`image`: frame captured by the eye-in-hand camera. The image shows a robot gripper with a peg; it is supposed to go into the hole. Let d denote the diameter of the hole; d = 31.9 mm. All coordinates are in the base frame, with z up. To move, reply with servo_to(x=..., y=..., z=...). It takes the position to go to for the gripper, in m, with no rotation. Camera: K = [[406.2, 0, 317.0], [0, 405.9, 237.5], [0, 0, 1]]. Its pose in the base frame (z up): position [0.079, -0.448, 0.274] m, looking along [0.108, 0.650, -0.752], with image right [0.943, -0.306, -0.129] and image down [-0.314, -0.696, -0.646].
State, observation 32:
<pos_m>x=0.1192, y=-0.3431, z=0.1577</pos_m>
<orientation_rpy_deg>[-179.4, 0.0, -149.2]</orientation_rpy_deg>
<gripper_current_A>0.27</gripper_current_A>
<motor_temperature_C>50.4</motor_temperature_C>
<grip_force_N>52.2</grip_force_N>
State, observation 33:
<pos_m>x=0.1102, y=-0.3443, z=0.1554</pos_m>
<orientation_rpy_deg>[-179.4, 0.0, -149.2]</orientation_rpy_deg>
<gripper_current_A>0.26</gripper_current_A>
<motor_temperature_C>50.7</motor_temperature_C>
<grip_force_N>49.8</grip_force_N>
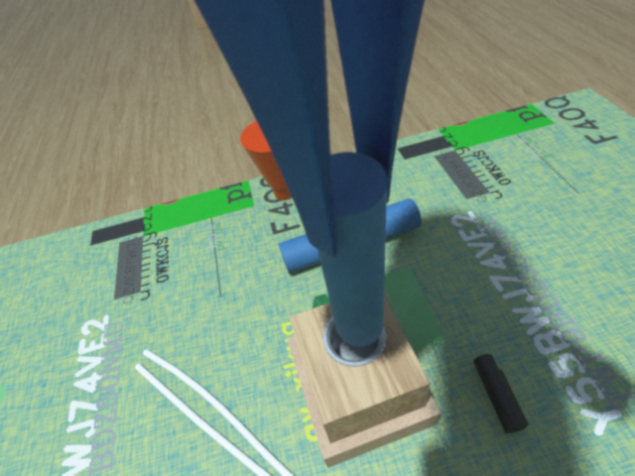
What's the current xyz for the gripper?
x=0.1102, y=-0.3443, z=0.1554

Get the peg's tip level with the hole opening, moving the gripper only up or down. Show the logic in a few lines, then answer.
Now at x=0.1102, y=-0.3443, z=0.1554
Move by x=0.0000, y=0.0000, z=-0.0113
x: 0.1102 + 0.0000 = 0.1102
y: -0.3443 + 0.0000 = -0.3443
z: 0.1554 - 0.0113 = 0.1441
Answer: servo_to(x=0.1102, y=-0.3443, z=0.1441)
